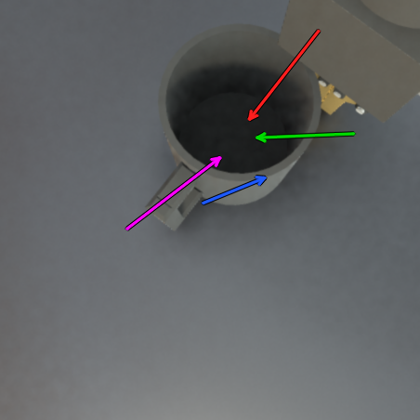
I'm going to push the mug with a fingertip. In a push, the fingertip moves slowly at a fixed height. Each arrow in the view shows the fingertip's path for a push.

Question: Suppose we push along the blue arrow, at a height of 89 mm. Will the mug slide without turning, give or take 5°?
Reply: No
